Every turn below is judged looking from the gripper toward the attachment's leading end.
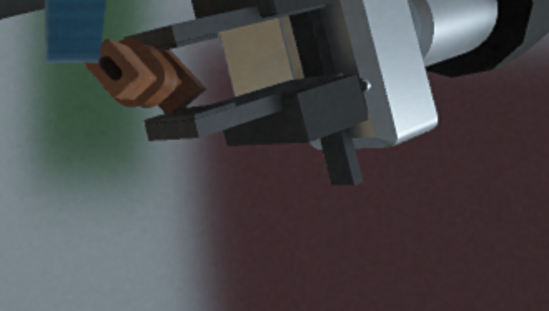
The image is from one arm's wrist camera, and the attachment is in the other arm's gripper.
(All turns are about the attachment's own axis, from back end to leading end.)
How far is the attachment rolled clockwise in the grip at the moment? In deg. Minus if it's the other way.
29
